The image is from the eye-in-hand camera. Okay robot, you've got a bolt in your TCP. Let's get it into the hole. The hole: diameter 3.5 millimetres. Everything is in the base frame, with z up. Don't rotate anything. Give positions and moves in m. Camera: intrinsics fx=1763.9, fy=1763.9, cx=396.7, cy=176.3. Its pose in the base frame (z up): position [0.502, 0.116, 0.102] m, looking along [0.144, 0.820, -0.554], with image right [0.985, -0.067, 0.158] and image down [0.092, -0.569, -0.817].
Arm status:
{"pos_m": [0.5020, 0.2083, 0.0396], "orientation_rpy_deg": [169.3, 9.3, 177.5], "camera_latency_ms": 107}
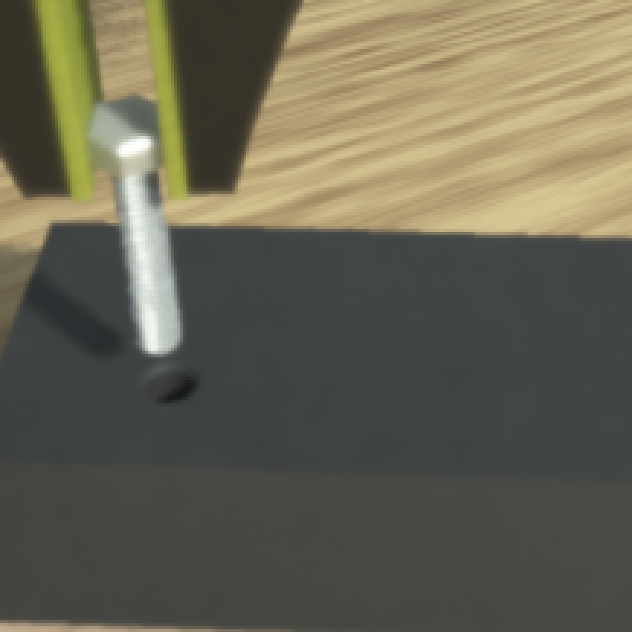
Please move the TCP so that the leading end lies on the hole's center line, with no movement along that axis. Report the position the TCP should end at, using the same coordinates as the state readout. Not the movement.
[0.5021, 0.2104, 0.0396]
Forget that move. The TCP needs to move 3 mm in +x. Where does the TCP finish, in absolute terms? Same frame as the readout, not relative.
[0.5050, 0.2083, 0.0396]
